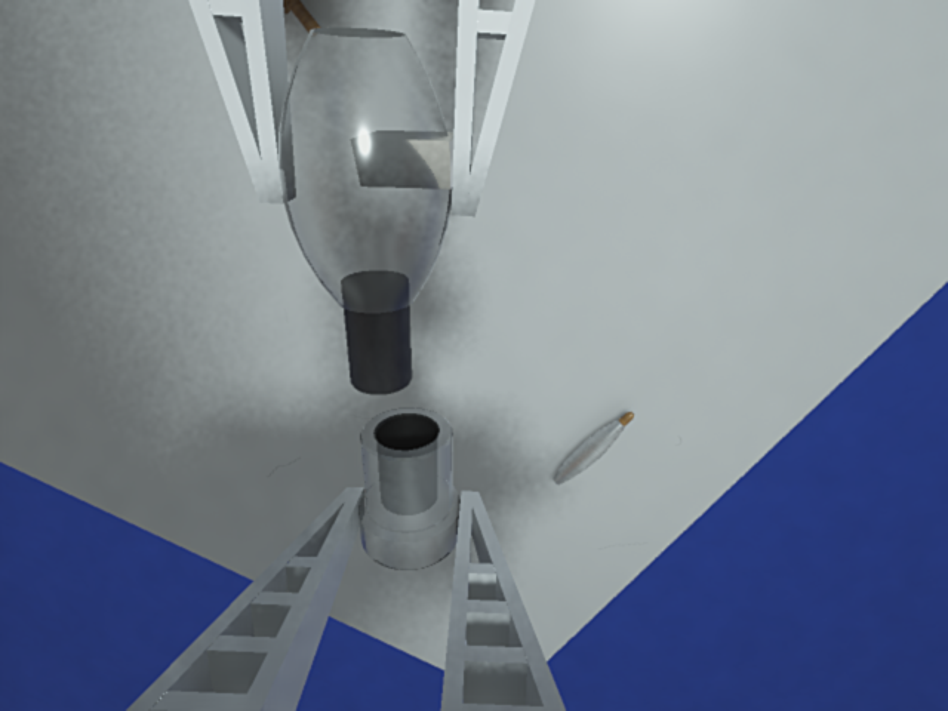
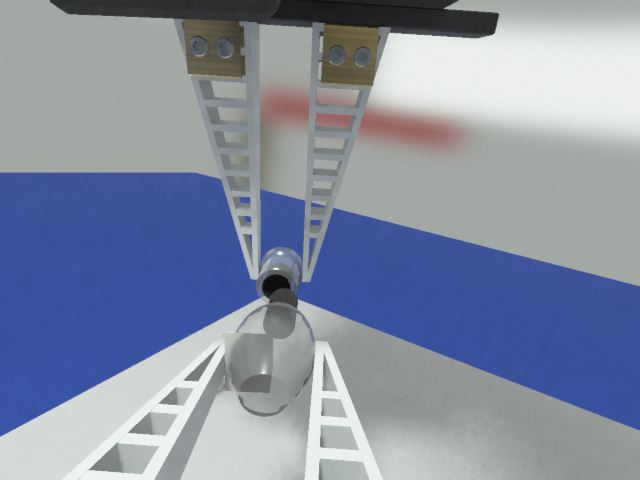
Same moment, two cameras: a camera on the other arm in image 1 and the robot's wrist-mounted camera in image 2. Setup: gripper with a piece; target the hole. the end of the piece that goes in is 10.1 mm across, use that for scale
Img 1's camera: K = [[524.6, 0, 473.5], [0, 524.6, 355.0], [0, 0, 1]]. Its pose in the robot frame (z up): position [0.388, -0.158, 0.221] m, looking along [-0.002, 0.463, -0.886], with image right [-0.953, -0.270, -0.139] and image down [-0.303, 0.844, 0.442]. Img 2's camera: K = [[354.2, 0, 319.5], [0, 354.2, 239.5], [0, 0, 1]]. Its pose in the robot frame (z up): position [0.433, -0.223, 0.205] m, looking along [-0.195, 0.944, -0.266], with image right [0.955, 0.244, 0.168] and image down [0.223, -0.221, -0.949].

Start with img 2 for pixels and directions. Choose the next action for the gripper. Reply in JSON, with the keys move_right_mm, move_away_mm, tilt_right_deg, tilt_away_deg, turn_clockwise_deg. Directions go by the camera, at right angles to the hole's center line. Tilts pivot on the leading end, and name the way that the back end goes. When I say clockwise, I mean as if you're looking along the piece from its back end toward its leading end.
{"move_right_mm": -4.0, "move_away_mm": 0.1, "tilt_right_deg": 0, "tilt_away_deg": 0, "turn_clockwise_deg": 0}
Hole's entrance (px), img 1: (406, 430)
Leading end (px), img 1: (381, 380)
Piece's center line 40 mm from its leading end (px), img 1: (364, 113)
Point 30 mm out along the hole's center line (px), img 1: (399, 260)
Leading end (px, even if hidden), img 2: (284, 300)
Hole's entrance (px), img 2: (276, 287)
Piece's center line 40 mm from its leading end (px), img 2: (269, 370)
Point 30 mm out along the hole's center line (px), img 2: (264, 327)
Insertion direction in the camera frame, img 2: [0.00, -0.28, 0.96]
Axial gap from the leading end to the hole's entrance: 9.4 mm
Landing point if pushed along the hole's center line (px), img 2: (286, 289)
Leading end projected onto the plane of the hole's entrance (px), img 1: (384, 427)
